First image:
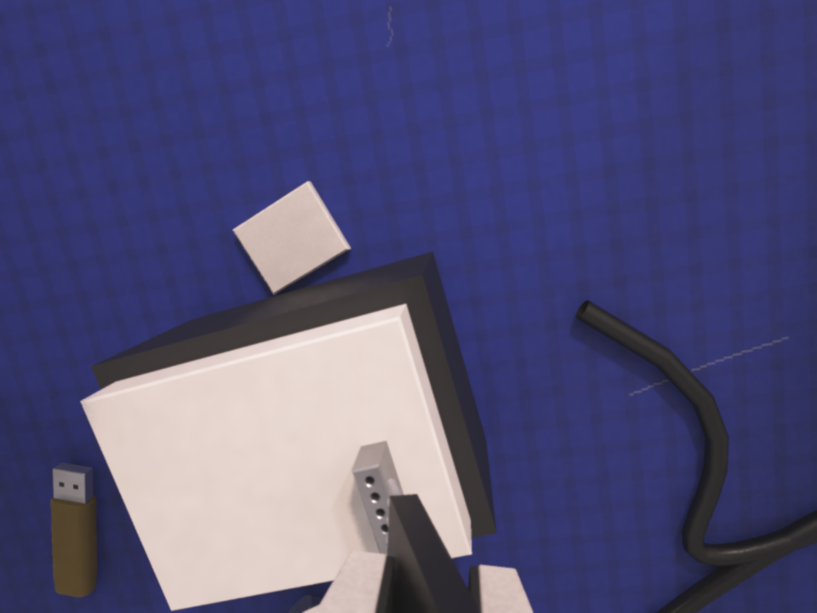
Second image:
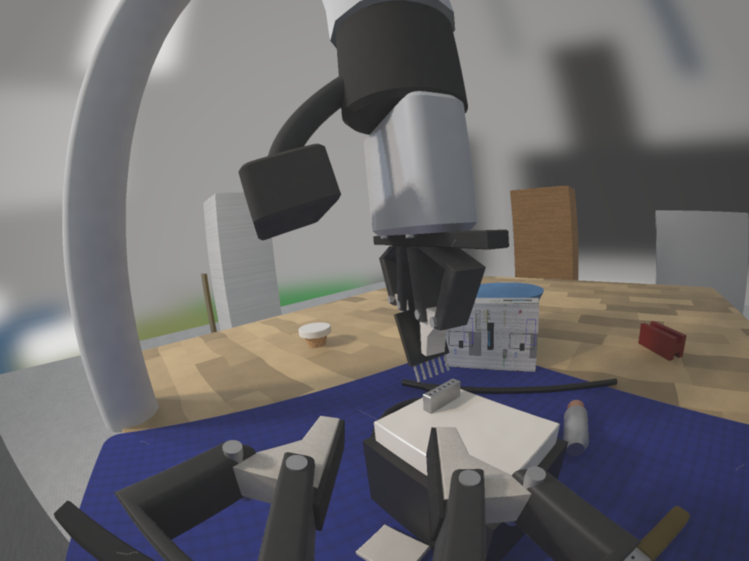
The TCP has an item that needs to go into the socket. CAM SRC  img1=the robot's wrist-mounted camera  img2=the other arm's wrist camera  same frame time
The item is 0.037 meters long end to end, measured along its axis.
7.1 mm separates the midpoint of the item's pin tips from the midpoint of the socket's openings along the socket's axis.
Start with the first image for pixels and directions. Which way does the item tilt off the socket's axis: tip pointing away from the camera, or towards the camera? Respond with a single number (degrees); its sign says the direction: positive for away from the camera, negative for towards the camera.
+9

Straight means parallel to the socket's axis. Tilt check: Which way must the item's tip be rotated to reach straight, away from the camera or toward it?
The tip must be rotated 9° toward the camera.

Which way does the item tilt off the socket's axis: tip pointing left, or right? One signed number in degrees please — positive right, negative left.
-18

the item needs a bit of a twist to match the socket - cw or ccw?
ccw

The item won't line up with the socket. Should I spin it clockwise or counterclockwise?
Spin it 19° counterclockwise.

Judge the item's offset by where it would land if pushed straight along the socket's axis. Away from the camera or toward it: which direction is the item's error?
Toward the camera.

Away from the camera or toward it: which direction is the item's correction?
Away from the camera.
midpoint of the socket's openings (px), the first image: x=382, y=521
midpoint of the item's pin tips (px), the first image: x=389, y=529
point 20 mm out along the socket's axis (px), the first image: x=364, y=601
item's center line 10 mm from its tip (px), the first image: x=401, y=563
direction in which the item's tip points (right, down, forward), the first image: [-0.24, -0.12, 0.96]
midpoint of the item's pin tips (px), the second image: x=434, y=375
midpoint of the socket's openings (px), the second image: x=442, y=387
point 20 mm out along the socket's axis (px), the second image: x=441, y=352
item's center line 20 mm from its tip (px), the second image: x=423, y=339
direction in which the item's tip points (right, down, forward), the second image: [0.28, 0.95, -0.14]
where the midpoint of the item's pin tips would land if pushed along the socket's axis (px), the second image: x=434, y=387
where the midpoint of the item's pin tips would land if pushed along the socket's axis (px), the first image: x=394, y=505

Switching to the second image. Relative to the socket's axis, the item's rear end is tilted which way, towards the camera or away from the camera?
away
